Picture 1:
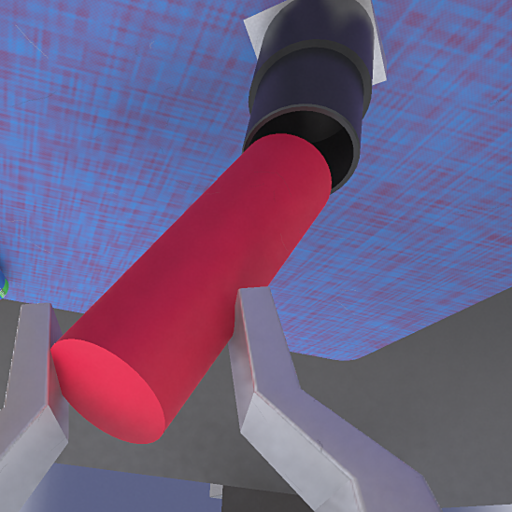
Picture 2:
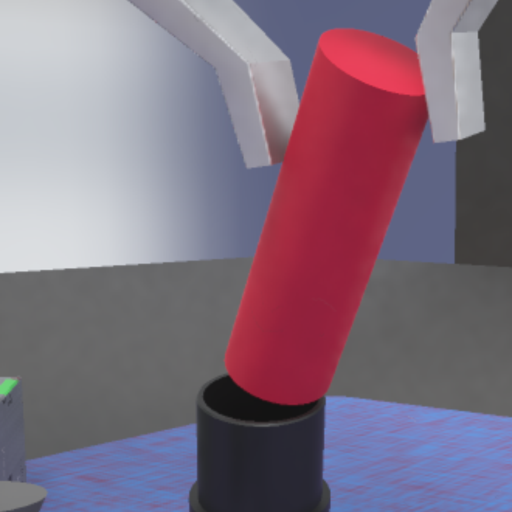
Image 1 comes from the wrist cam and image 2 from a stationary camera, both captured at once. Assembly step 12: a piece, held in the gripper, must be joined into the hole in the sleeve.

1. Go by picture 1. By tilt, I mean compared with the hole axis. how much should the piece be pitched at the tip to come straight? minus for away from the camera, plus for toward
+8.5°

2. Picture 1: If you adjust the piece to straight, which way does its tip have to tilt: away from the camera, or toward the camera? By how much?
Toward the camera, 8.5 degrees

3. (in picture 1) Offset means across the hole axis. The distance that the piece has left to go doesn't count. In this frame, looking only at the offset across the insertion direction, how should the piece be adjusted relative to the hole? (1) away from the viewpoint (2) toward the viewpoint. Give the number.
2

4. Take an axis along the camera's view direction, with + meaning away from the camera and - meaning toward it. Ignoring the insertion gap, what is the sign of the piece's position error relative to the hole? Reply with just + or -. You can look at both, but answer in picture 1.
+

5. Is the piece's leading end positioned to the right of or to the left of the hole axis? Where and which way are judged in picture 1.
Left

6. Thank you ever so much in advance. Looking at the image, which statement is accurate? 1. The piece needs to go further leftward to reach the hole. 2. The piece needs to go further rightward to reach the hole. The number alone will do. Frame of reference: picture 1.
2

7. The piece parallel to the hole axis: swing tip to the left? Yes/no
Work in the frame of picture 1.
Yes

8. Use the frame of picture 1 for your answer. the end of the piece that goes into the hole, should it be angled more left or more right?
left

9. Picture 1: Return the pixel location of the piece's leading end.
x=282, y=181

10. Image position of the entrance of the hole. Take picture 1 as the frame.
x=298, y=158

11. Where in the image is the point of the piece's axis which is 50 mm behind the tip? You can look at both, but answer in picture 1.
x=190, y=291

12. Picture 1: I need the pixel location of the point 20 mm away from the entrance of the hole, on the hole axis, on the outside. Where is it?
x=290, y=209

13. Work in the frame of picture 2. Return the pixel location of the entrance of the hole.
x=261, y=395

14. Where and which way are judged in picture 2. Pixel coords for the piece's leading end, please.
x=278, y=368

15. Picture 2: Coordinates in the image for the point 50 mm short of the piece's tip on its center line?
x=337, y=193

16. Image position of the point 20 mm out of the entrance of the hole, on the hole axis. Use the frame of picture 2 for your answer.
x=262, y=317

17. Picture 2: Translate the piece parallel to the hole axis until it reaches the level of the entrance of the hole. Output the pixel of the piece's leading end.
x=278, y=392

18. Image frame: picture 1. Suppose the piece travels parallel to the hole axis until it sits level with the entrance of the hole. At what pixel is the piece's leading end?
x=285, y=166
